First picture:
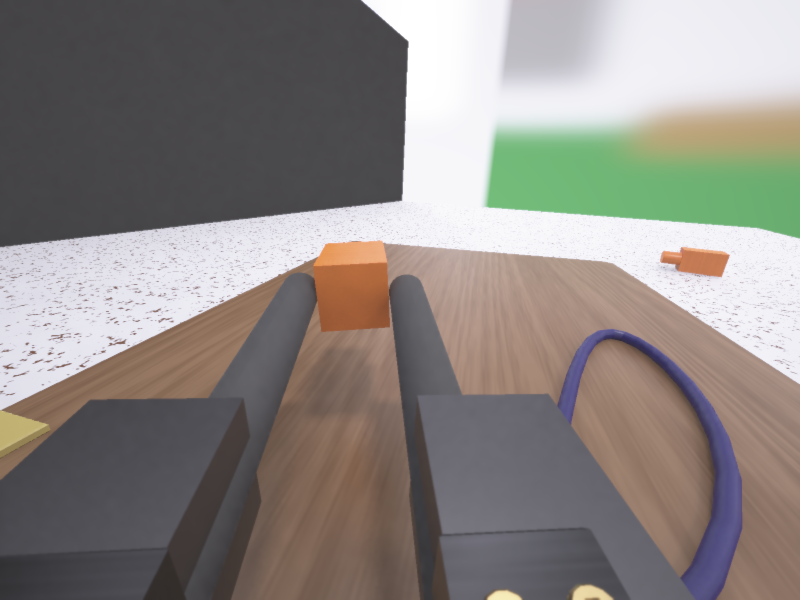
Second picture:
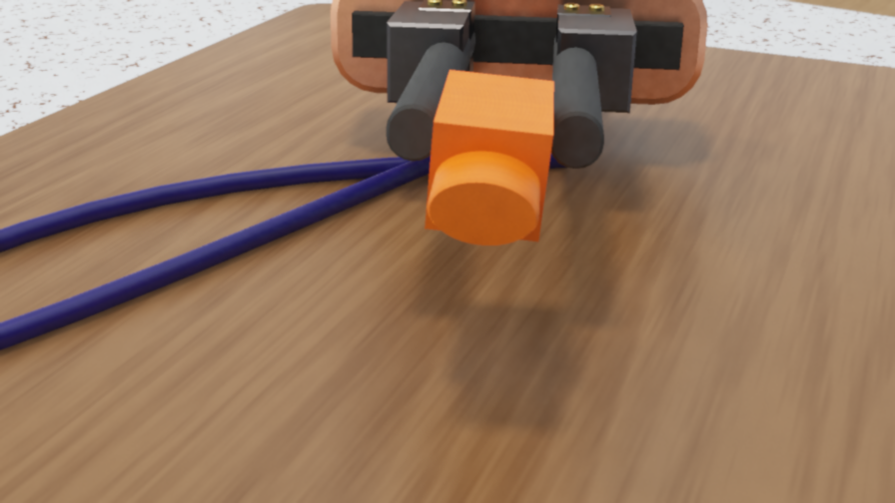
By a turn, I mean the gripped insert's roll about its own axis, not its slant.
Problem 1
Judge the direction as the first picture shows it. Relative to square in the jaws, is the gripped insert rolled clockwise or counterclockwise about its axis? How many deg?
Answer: 4° counterclockwise
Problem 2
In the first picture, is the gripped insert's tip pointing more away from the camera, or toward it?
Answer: Away
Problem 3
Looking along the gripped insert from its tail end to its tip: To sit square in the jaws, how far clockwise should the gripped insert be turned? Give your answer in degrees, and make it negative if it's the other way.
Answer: 4
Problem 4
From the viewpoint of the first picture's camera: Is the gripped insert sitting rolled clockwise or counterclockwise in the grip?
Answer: Counterclockwise
